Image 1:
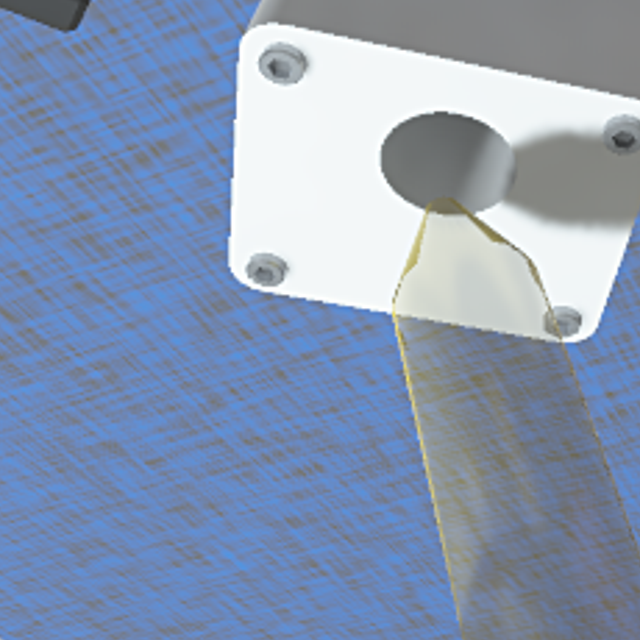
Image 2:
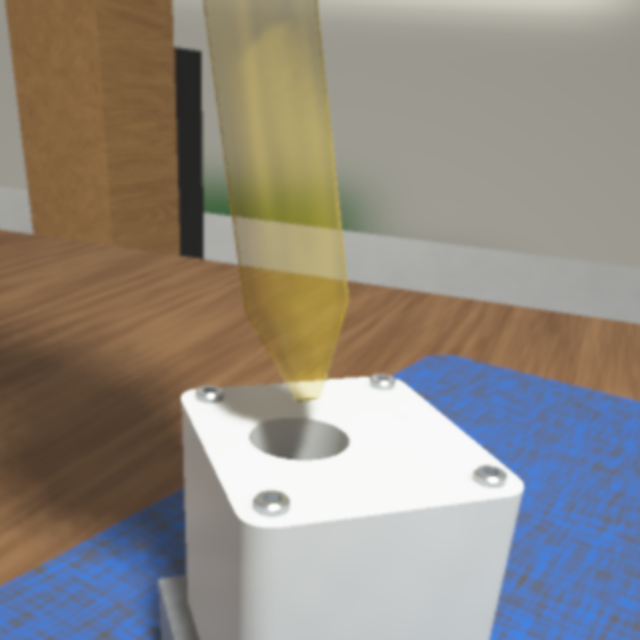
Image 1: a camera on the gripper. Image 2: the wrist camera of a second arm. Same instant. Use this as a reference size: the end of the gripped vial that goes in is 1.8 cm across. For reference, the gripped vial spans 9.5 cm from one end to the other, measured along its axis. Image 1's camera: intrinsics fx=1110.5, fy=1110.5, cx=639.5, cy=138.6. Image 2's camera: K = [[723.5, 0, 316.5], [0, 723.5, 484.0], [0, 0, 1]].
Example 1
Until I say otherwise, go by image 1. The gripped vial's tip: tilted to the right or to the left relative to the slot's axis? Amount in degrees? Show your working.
Tip at (442, 209)
50 mm back along its center line: (537, 540)
If it were straight, that would be at (370, 563)
The difference has a component of 158.9 px to the right
At about 10.34 px/mm, that's 158.9 / 10.34 = 15.4 mm
Its back end leans asin(15.4 / 50) = 18° that way, so its tip points to the left
=> 18 deg left

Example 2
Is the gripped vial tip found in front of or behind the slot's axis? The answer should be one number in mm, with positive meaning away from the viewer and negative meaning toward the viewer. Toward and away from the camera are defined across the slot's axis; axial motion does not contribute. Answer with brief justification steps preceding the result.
Image 1: tip at (442, 209), slot at (448, 165)
Image 2: tip at (308, 399), slot at (299, 437)
Let g be the gap along the axis, d the offset away from image 1's camera, and s the offset to the right in image 1
s ≈ 0.3 mm
In image 1 it looks 5.8 mm out along the axis: 0.66 g + 0.75 d = 5.8
In image 2 it looks 1.2 mm across the axis (right is positive): 0.94 d - 0.34 s = 1.2
Solving: g = 7.2 mm, d = 1.4 mm
=> 1.4
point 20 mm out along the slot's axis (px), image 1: (426, 272)
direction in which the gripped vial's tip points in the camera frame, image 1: [-0.32, -0.60, 0.73]
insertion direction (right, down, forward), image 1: [0.00, -0.63, 0.78]
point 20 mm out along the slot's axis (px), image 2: (305, 330)
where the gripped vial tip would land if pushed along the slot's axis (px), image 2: (305, 436)
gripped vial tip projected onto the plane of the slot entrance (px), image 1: (449, 173)

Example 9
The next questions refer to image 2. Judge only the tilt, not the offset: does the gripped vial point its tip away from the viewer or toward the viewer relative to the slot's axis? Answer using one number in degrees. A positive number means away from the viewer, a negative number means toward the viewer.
-15
